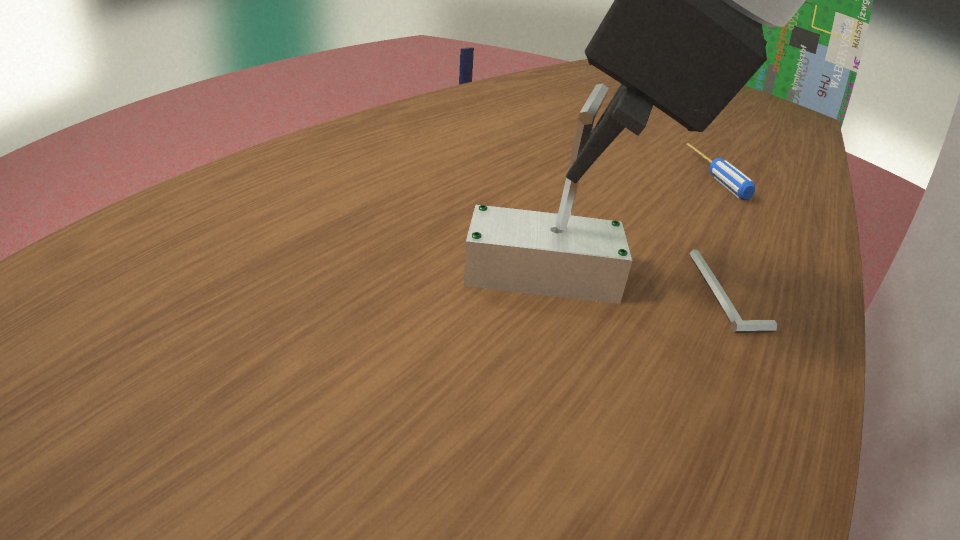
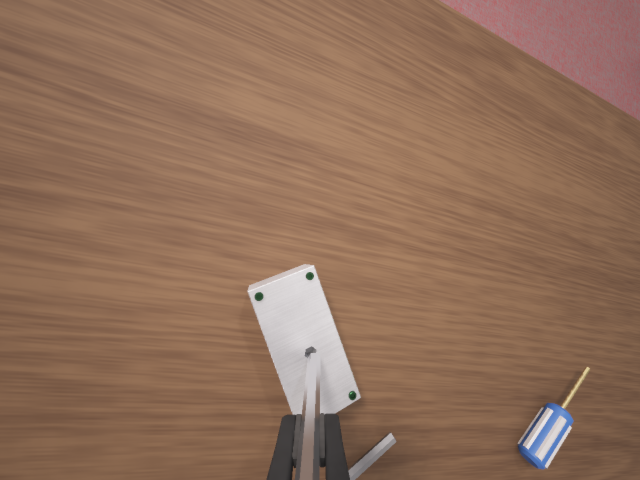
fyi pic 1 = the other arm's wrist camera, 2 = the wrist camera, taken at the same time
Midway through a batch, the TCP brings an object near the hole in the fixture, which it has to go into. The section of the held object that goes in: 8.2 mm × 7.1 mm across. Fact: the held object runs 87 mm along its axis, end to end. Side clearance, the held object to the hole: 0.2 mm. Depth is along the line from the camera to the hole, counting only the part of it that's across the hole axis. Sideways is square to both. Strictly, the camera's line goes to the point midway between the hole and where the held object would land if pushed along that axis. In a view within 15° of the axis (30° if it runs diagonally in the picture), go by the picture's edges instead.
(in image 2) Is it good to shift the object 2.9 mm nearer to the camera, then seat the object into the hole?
No. Swing the object's rear end 17° to the right, pivoting on its tip. Twist it 18° anticlockwise, as seen from its rear end. Then make that move, and push it straight in.
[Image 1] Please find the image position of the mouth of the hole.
(556, 230)
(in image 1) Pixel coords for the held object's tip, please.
(561, 226)
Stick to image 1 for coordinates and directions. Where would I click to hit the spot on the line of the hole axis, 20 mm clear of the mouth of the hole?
(561, 201)
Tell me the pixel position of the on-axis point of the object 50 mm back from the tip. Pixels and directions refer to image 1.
(576, 163)
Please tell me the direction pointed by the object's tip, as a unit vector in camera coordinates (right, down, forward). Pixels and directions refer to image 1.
[-0.04, 0.61, 0.79]
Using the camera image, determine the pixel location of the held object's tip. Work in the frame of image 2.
(314, 357)
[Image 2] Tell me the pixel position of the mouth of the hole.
(310, 352)
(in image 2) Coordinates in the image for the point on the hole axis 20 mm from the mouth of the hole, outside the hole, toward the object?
(318, 366)
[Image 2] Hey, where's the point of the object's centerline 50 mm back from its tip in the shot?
(310, 422)
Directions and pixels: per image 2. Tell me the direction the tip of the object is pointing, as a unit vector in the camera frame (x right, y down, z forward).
[-0.01, -0.05, 1.00]
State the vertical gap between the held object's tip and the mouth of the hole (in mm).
2.6 mm
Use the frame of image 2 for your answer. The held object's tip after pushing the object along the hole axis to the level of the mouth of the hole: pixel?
(313, 356)
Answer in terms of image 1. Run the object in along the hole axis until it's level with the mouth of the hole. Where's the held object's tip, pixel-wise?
(560, 229)
